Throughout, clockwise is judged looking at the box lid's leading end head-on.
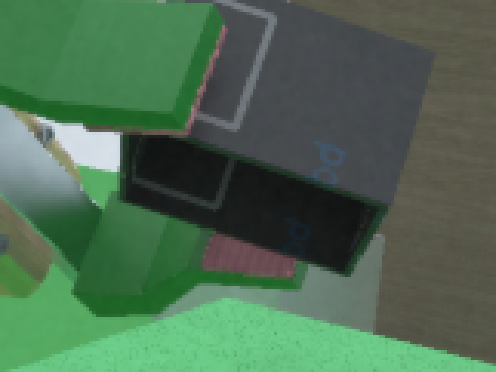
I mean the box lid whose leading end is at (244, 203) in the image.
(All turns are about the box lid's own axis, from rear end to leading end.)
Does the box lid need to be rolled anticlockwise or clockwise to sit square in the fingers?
anticlockwise
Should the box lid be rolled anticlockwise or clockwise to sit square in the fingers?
anticlockwise
